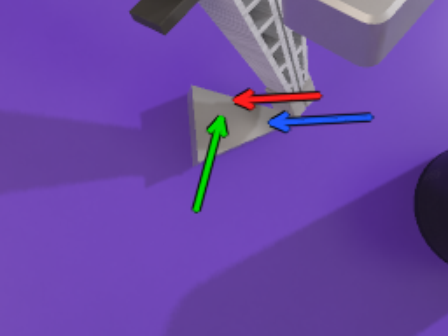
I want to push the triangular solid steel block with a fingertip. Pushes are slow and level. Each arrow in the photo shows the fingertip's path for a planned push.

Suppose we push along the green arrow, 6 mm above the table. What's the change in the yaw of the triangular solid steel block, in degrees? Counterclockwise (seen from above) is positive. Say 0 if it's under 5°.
-45
